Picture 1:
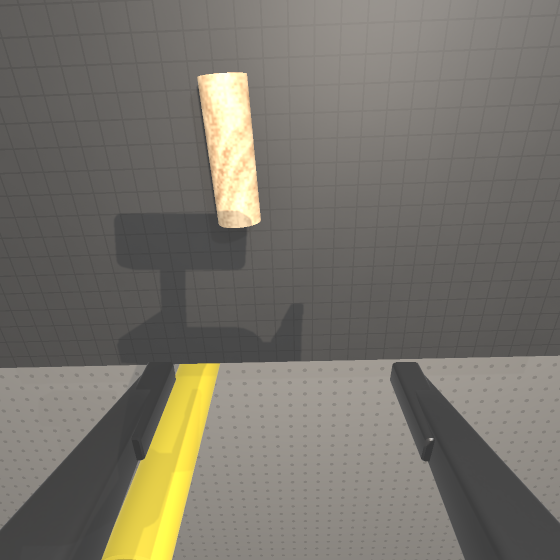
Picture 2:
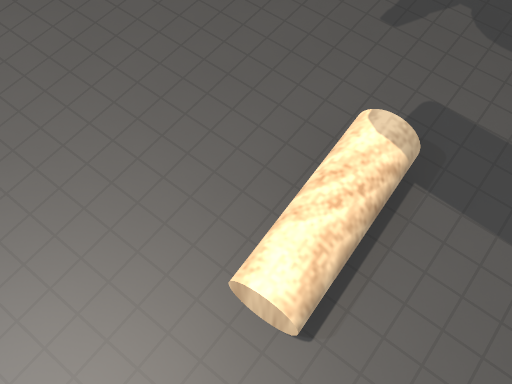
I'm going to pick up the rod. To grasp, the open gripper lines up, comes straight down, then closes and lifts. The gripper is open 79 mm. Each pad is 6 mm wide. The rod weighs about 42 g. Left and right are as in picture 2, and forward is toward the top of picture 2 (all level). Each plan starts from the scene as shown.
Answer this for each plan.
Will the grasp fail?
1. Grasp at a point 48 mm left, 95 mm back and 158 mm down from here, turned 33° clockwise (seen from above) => Yes
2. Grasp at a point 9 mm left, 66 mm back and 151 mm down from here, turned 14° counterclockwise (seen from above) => No
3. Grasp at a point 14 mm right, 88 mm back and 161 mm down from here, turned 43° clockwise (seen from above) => Yes
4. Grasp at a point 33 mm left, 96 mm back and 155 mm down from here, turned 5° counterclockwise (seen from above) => No
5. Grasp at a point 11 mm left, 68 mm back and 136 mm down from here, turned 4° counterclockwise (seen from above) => Yes
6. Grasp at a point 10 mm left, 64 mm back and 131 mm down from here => Yes
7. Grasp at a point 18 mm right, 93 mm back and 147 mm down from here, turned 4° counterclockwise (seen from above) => Yes
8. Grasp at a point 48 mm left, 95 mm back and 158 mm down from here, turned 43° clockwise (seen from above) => Yes
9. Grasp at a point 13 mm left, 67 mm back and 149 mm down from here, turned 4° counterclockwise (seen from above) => No
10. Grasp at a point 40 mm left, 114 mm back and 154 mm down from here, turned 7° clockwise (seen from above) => Yes
